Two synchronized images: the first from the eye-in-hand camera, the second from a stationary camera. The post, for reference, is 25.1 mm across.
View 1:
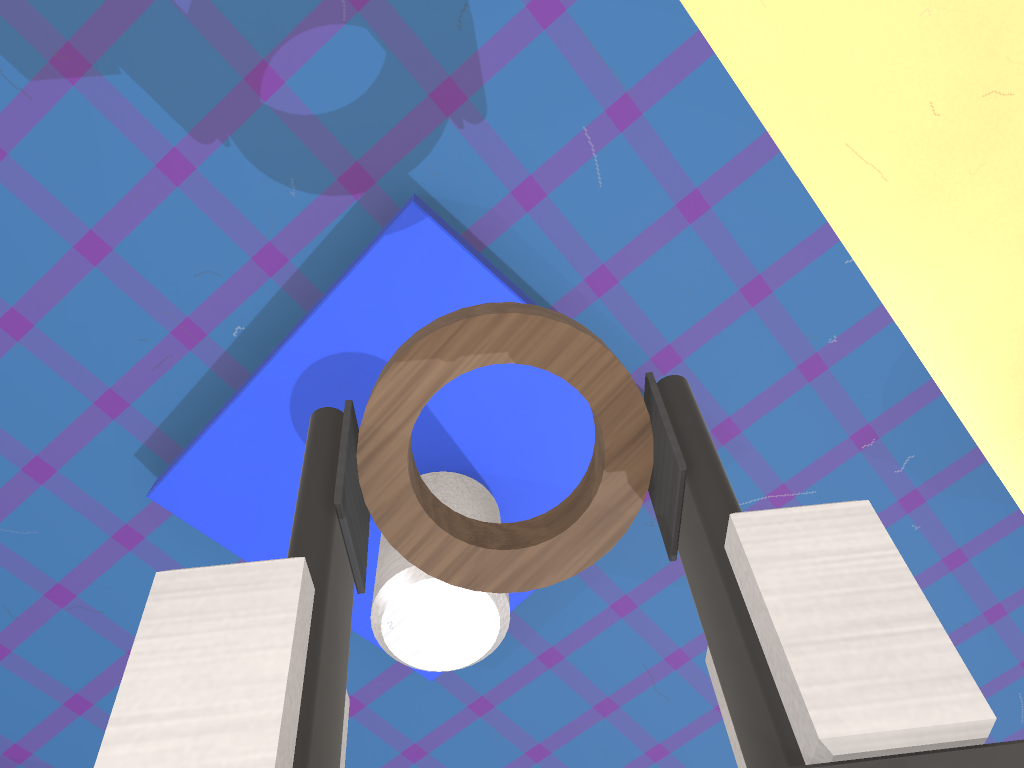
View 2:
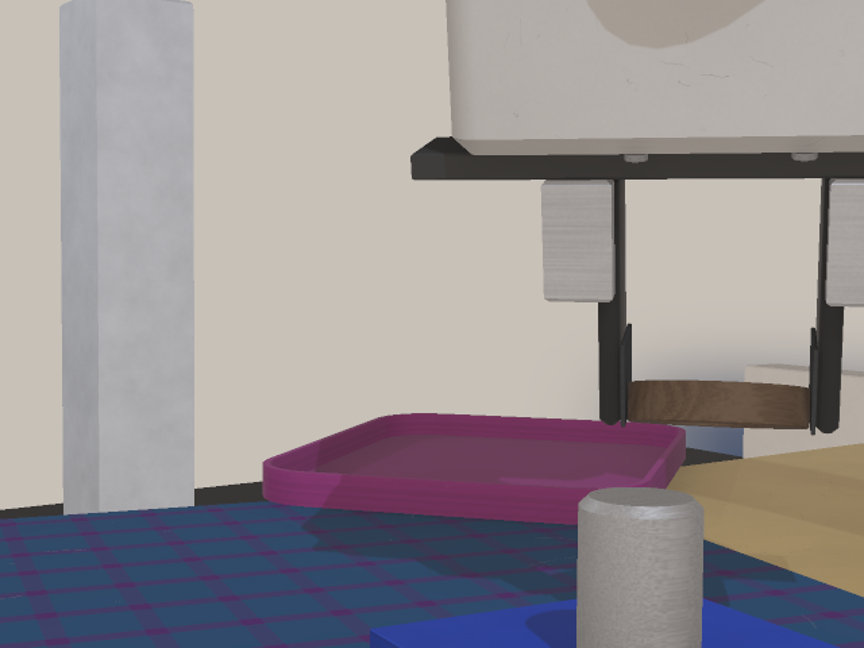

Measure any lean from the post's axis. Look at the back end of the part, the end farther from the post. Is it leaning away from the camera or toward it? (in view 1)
Toward it
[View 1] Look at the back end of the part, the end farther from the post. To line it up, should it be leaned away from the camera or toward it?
Away
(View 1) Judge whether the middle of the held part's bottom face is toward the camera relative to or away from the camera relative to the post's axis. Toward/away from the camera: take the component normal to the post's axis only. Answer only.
toward
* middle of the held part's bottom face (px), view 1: (503, 438)
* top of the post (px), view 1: (440, 625)
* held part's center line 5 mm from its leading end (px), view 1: (505, 450)
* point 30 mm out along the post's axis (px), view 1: (439, 764)
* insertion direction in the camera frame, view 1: [-0.08, -0.41, 0.91]
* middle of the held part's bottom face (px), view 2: (717, 425)
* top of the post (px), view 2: (640, 496)
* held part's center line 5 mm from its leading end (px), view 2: (717, 403)
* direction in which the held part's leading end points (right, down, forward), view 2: [-0.05, 0.99, -0.09]
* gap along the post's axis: 9.7 mm
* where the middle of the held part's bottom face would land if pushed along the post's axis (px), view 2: (716, 467)
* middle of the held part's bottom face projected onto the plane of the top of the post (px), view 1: (500, 410)
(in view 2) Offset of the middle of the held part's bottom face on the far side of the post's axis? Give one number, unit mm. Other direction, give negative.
40.7
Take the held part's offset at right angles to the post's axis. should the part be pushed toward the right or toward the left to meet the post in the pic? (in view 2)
toward the left
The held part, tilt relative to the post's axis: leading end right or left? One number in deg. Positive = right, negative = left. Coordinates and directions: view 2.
-1
